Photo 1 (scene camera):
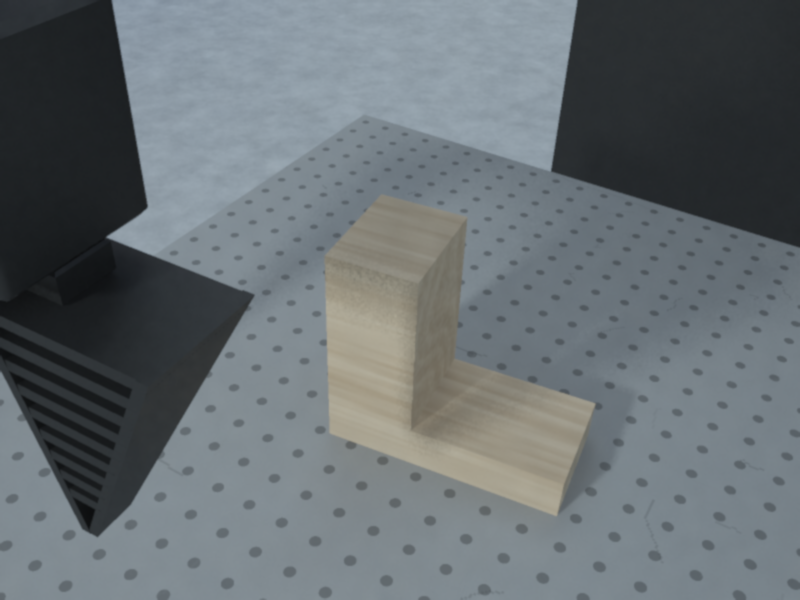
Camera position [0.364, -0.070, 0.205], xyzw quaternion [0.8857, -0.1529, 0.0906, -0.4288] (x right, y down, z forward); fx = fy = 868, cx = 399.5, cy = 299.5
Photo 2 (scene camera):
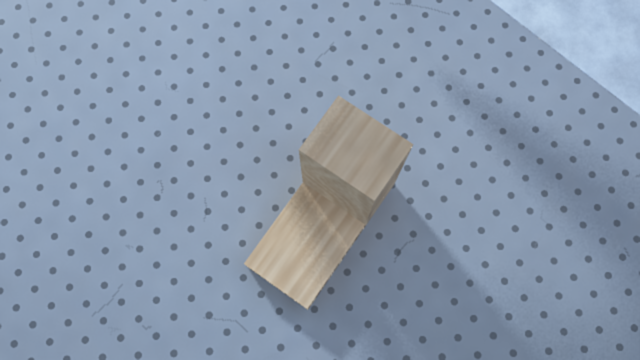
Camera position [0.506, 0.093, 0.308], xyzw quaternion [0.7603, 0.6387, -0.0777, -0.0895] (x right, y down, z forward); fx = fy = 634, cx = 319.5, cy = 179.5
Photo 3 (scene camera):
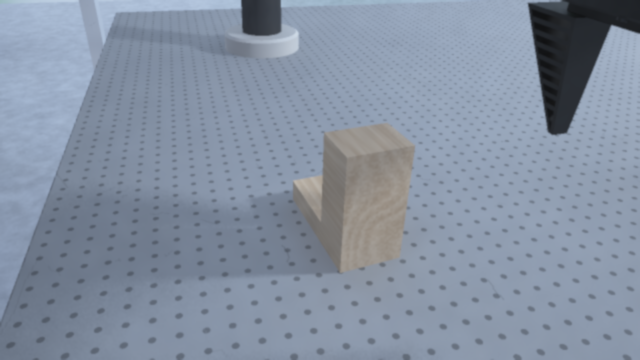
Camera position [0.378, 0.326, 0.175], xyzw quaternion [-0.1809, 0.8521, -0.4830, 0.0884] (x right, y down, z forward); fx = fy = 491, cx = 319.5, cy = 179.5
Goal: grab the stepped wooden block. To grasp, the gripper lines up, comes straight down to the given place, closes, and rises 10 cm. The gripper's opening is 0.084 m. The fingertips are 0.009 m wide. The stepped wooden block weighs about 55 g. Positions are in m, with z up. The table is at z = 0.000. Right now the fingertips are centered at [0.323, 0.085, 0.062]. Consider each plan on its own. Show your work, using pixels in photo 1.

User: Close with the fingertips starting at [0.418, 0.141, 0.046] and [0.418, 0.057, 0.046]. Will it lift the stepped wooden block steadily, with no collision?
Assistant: Open fingertips: [308, 268] and [403, 466]
Their height above the table: 0.046 m
Way in: clear.
The fingers overlap it by 0.023 m from their tips.
They meet a corner or a slope.
That's too steep for friction to hold.
Answer: No.

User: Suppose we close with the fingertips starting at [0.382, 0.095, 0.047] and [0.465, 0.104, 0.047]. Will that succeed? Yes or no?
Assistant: Open fingertips: [220, 392] and [499, 307]
Their height above the table: 0.047 m
Way in: clear.
The fingers overlap it by 0.022 m from their tips.
They meet a corner or a slope.
That's too steep for friction to hold.
Answer: No

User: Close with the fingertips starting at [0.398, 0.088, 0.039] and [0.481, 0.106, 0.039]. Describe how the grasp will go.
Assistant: Open fingertips: [292, 418] and [539, 315]
Their height above the table: 0.039 m
Way in: clear.
The fingers overlap it by 0.030 m from their tips.
They meet a corner or a slope.
That's too steep for friction to hold.
Answer: It slips out as the fingers close.
